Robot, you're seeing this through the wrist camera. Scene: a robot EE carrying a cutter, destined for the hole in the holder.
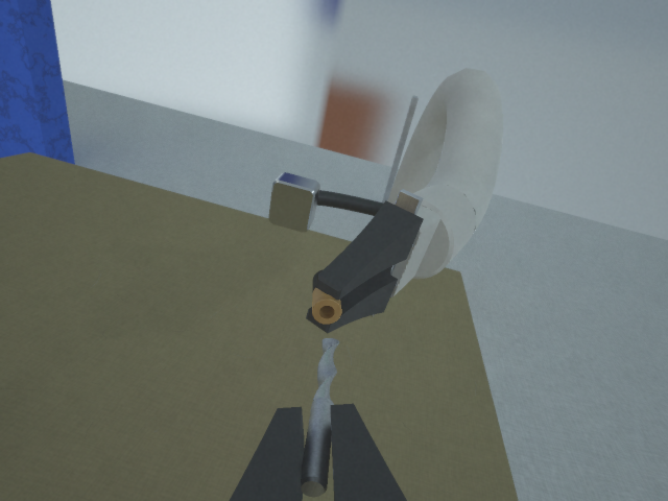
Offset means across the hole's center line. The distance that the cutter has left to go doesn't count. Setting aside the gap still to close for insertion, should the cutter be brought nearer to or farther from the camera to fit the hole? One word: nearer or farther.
farther
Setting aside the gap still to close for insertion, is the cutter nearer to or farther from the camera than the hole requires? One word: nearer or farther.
nearer
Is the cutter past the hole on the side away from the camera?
No
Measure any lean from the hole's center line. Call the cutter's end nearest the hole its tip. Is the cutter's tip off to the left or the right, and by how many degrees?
The right, 6.4°
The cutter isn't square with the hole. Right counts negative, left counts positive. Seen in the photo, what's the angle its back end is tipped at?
6.4°
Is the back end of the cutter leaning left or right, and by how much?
Left, 6.4°
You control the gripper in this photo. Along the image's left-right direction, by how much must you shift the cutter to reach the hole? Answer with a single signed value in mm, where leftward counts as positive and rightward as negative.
+1.1 mm
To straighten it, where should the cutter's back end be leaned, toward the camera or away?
It should be leaned away from the camera.
